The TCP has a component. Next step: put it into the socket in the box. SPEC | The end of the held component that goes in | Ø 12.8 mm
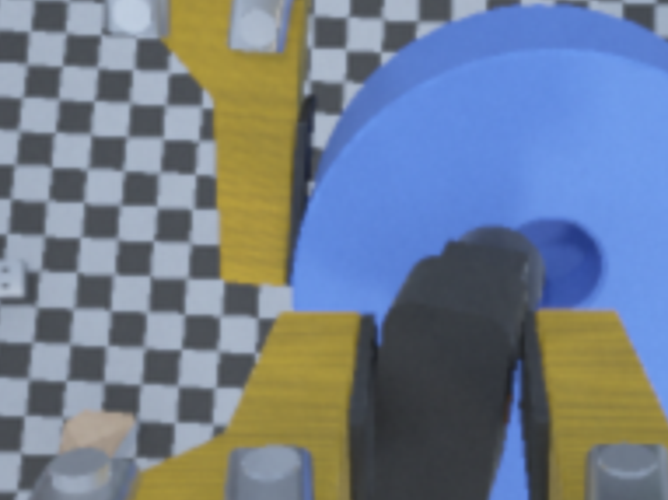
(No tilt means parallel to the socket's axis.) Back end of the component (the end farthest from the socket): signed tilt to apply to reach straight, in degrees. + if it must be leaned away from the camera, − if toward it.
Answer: 2°
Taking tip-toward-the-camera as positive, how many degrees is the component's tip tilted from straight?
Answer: -2 degrees
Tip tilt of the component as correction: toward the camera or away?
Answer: As correction, the tip should be tilted 2° toward the camera.
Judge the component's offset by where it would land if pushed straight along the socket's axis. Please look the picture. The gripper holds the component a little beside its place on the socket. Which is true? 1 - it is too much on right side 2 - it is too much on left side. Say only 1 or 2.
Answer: 2
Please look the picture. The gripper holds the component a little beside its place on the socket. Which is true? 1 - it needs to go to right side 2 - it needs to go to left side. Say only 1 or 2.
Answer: 1
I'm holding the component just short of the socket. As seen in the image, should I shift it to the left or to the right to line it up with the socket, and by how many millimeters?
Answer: To the right, 6.9 mm
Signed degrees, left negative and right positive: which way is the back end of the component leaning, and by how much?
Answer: -11°
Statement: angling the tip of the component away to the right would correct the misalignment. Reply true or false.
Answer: false
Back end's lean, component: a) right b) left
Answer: b
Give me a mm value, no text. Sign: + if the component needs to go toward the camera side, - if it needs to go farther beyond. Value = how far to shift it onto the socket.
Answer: -1.4
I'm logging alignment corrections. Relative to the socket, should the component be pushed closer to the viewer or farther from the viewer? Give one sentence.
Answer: It should be pushed farther from the viewer.
